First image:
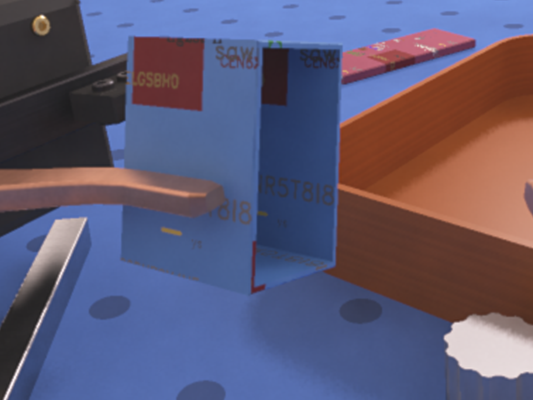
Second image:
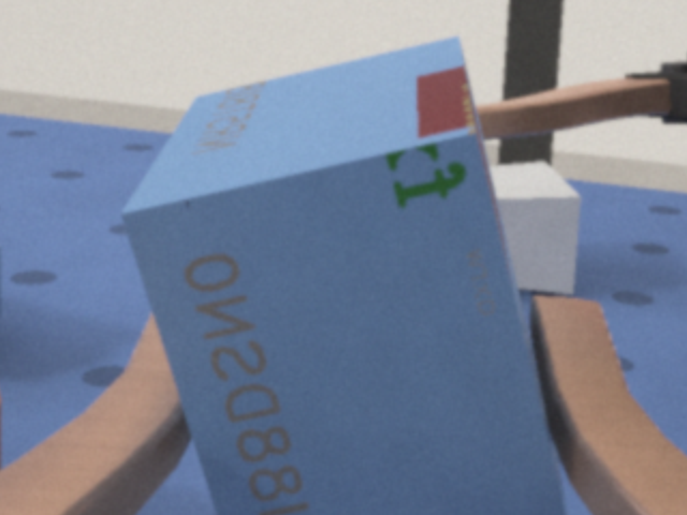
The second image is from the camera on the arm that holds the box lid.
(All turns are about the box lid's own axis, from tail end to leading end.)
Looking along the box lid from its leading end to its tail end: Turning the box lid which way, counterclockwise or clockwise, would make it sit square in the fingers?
Counterclockwise
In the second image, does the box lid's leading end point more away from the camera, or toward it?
Away
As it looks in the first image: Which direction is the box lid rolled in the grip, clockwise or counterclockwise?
Clockwise
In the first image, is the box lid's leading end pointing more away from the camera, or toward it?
Toward
